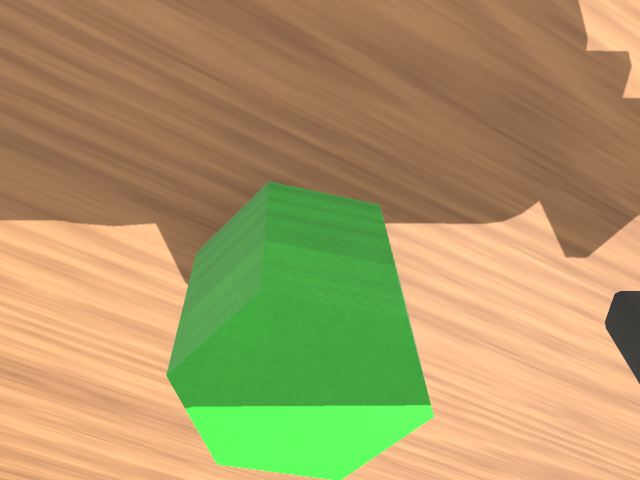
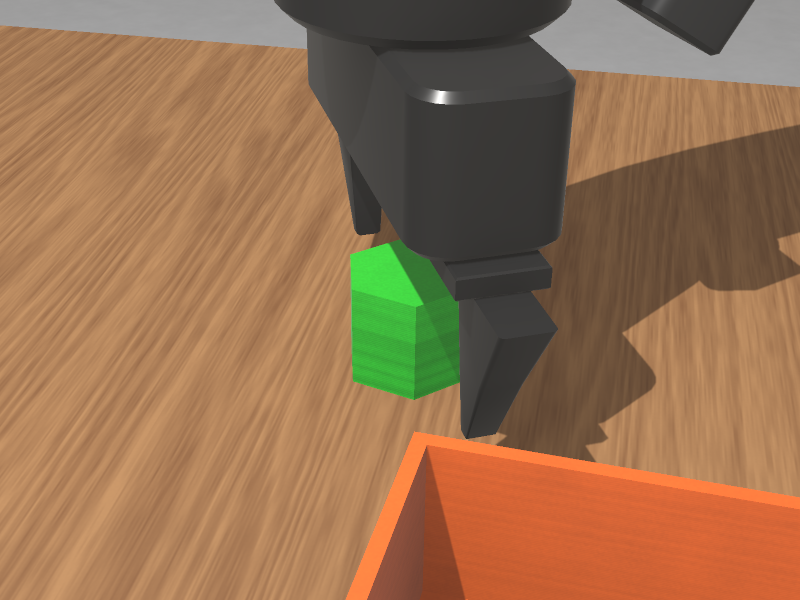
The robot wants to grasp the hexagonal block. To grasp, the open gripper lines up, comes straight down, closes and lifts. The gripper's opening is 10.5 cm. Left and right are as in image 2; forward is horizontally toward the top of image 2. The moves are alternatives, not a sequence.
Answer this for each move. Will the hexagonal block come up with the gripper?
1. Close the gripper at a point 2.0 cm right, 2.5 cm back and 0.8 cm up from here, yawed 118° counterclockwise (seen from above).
No.
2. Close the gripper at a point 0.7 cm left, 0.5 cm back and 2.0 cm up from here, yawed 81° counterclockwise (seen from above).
No.
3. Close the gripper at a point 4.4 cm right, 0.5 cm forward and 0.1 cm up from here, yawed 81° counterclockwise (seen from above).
No.
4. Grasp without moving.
Yes.
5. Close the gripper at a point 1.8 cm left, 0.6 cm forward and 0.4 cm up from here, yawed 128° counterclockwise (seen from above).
No.
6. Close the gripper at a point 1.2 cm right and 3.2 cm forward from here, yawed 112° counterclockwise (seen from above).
No.
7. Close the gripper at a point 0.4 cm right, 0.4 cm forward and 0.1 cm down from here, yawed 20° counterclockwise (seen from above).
Yes.
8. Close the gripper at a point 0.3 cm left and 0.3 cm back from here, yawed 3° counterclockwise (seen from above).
Yes.
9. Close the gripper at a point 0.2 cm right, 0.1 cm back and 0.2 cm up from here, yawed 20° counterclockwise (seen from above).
Yes.
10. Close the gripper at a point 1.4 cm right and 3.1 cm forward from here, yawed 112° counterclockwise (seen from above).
No.
